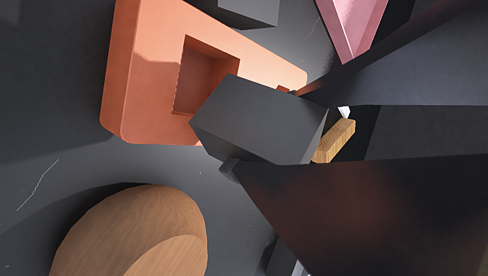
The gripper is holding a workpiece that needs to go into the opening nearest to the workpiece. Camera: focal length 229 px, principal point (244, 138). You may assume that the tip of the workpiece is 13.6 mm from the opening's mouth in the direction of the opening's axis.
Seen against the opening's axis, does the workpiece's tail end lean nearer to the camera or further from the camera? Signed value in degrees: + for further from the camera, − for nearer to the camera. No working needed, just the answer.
18
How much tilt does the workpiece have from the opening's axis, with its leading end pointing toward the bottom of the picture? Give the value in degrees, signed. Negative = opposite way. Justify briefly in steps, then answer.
Leading end at (217, 116)
50 mm back along its center line: (294, 150)
If it were straight, that would be at (287, 135)
The difference has a component of 16.2 px toward the bottom of the picture
At about 2.03 px/mm, that's 16.2 / 2.03 = 8.0 mm
Its tail end leans asin(8.0 / 50) = 9° that way, so its leading end points toward the top of the picture
Final answer: -9
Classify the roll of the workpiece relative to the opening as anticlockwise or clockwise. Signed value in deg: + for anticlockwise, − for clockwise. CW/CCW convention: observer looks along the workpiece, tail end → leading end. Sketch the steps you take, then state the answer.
Across its leading end, its midline runs from (199, 140) to (233, 94)
Matched to the opening, that would run from (208, 144) to (227, 86)
So it's rolled about 36° clockwise
Final answer: -36
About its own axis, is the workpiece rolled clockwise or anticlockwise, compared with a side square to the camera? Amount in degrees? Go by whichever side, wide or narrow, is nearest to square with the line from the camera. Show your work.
Across its leading end, its midline runs from (199, 140) to (233, 94)
Square to the camera, that would run from (205, 144) to (229, 87)
So it's rolled about 26° clockwise
Final answer: clockwise, 26°
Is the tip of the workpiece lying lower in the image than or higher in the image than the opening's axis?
lower
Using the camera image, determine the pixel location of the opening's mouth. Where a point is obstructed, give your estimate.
(209, 83)
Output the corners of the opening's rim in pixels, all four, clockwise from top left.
(185, 33), (240, 59), (227, 122), (171, 114)
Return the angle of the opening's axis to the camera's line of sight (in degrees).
38°
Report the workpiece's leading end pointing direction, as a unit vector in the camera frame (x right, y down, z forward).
[-0.85, -0.39, 0.37]
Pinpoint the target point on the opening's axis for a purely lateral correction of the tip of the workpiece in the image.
(223, 85)
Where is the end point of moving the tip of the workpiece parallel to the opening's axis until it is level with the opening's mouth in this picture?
(203, 112)
